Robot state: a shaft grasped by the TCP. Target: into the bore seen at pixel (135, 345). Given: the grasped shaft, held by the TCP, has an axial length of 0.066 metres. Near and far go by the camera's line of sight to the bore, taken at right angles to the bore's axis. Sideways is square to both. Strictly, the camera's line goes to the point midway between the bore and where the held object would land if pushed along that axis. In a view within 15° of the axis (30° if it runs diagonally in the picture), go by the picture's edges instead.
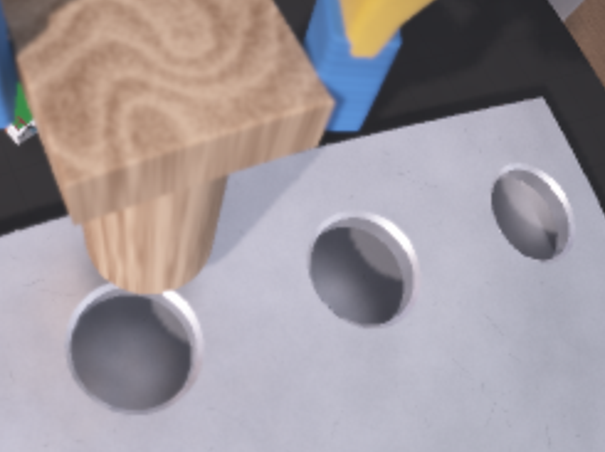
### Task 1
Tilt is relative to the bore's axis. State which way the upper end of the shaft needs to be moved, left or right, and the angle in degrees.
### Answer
Right, 7 degrees

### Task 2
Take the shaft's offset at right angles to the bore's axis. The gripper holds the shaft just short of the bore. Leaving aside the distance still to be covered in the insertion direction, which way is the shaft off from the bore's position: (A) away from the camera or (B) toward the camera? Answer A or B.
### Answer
A

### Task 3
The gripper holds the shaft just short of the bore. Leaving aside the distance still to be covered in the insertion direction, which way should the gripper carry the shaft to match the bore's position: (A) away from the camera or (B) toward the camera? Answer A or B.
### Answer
B

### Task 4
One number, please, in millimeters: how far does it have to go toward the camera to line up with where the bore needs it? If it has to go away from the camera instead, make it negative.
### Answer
+21.2 mm
